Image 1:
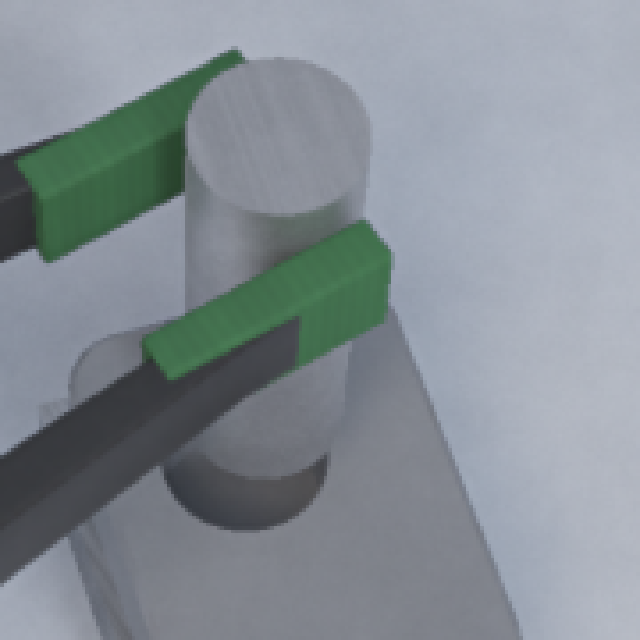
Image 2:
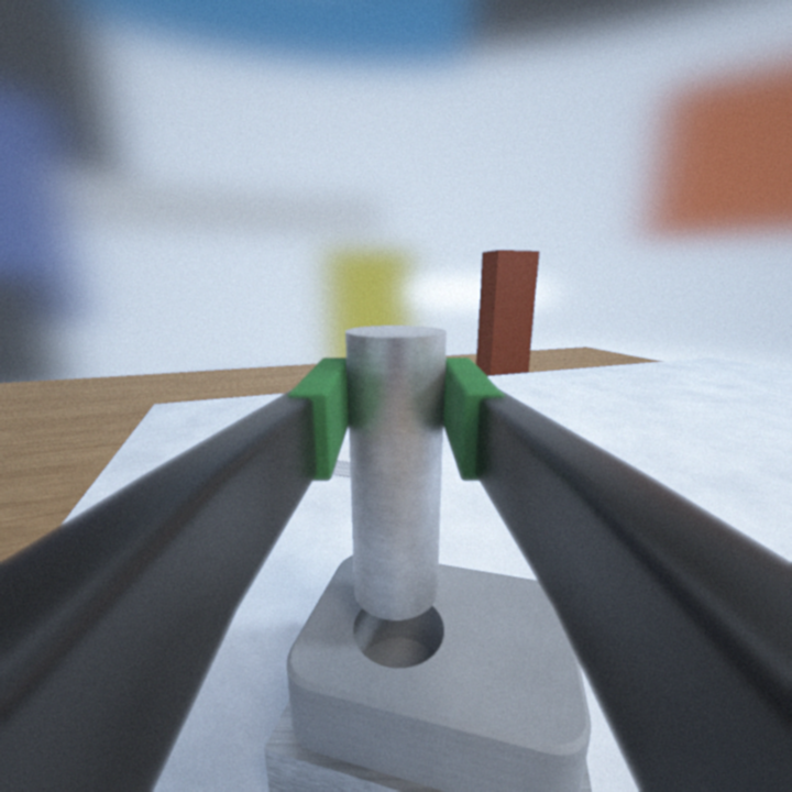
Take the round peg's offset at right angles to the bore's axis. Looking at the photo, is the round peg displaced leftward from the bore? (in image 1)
No
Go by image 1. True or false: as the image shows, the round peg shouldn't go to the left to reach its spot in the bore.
False
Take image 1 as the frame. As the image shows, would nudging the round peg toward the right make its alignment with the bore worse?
Yes
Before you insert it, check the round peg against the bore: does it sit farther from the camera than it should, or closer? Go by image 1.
Farther
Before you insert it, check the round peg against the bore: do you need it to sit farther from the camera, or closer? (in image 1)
Closer
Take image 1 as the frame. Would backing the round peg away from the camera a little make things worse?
Yes
